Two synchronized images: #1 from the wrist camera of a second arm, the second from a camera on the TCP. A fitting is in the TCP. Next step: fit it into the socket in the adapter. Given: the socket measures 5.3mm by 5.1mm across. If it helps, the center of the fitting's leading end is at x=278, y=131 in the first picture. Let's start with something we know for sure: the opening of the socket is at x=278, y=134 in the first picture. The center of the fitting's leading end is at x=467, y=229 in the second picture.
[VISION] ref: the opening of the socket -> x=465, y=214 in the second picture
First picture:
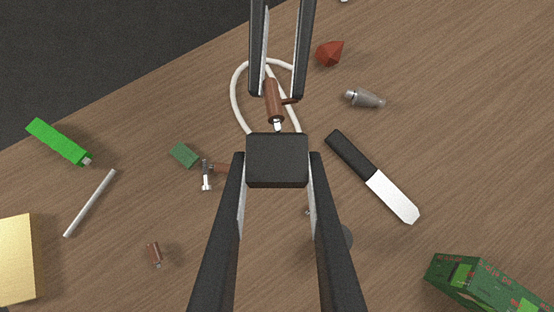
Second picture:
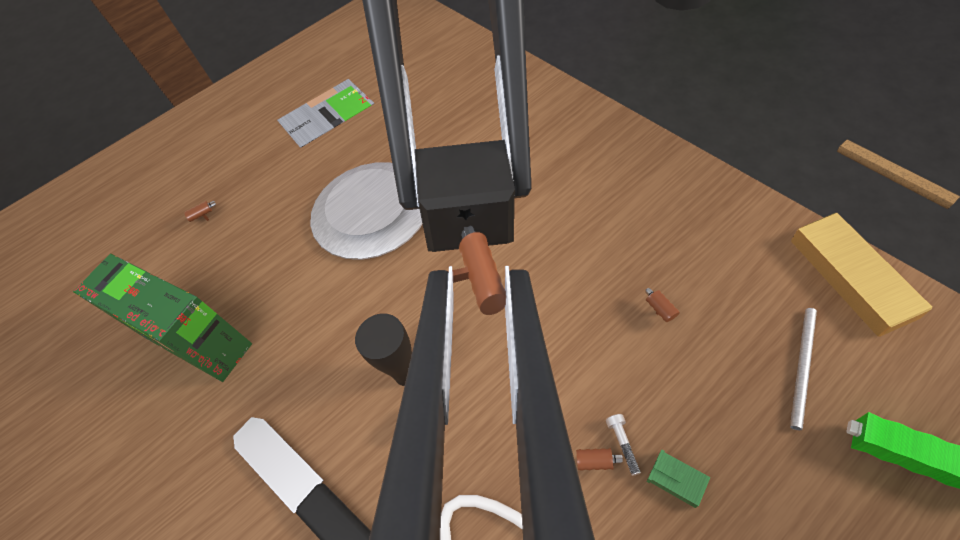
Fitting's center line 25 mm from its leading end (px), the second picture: x=492, y=300
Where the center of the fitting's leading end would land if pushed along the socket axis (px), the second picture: x=466, y=222
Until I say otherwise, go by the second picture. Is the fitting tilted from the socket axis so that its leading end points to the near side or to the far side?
Near side
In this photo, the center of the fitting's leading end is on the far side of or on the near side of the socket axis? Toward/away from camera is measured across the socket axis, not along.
Far side
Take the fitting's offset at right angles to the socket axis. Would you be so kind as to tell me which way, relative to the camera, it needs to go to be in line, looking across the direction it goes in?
Toward the camera
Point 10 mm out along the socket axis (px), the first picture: x=278, y=114
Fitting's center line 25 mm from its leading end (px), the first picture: x=270, y=85
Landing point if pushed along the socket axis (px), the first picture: x=278, y=136
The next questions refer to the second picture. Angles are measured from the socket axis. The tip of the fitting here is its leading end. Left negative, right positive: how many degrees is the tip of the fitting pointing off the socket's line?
-10°
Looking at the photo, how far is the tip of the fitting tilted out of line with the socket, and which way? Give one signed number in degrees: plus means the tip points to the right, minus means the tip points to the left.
-10°
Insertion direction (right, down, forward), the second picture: [-0.11, -0.82, 0.57]
